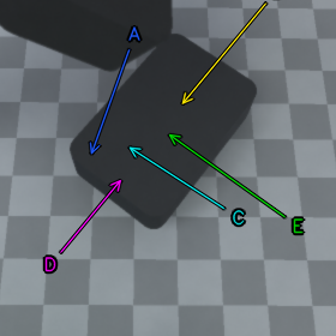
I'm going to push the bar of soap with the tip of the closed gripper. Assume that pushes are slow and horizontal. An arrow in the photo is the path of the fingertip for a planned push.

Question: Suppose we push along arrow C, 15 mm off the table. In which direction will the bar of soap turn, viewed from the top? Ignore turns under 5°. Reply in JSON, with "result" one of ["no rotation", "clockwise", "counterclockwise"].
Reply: {"result": "clockwise"}
